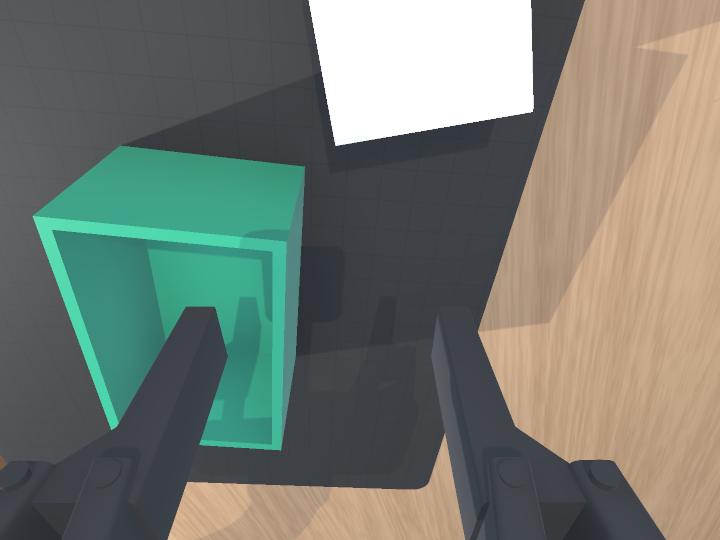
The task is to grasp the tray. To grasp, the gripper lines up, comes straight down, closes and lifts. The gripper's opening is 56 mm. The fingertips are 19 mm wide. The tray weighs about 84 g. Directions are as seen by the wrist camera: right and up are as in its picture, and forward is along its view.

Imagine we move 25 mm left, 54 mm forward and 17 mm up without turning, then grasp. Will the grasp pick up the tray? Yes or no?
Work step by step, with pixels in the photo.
Open fingertips: (200, 269) and (345, 269)
Their height above the table: 25 mm
Way in: clear.
The fingers overlap it by 29 mm from their tips.
Width at the pads: 4 mm
Once gripped, the pads press on it head-on.
Weight: about 84 g
Center of mass: (209, 300), 40 mm horizontally from the middle of where it's gripped
The pads can hold that.
Answer: Yes
